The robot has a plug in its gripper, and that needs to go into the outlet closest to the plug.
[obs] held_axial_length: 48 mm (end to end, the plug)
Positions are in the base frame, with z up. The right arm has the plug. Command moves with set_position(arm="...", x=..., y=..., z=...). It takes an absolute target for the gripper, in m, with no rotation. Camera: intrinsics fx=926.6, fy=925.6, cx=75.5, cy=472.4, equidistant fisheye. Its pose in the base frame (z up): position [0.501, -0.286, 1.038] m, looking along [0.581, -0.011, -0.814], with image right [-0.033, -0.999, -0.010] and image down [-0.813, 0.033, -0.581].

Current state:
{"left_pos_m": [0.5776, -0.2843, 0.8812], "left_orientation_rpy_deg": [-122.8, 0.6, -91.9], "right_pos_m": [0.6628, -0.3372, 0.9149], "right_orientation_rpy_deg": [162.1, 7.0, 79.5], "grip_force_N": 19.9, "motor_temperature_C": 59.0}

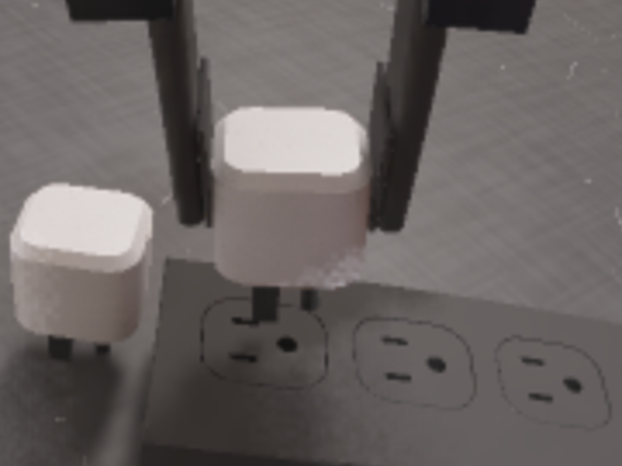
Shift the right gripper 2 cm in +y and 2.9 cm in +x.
set_position(arm="right", x=0.6918, y=-0.3172, z=0.9149)
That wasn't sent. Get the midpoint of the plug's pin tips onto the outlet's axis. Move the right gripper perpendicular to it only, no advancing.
set_position(arm="right", x=0.6612, y=-0.3331, z=0.9149)
